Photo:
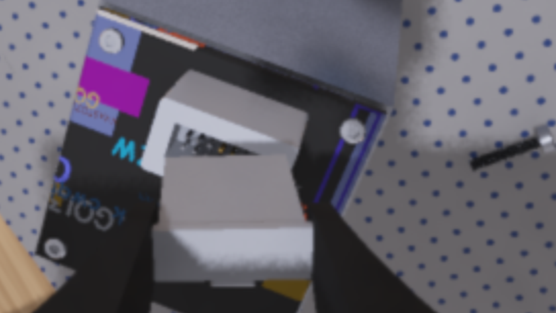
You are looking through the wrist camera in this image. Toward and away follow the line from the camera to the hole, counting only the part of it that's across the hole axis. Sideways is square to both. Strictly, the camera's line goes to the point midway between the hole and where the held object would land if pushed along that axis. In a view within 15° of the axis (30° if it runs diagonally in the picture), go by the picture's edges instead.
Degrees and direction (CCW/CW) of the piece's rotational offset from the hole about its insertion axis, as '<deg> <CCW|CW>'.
19 CCW
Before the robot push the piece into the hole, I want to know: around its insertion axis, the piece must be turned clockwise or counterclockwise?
Clockwise
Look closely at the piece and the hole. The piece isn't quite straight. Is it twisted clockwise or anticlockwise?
anticlockwise
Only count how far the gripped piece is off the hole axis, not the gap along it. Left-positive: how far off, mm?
-2.8 mm
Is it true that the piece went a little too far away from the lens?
No
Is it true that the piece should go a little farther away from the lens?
Yes
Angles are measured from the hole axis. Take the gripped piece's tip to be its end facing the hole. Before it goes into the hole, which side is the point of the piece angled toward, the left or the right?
It's angled toward the left.
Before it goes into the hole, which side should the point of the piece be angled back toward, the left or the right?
It should be angled back toward the right.
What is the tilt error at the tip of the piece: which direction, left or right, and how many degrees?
Left, 12°
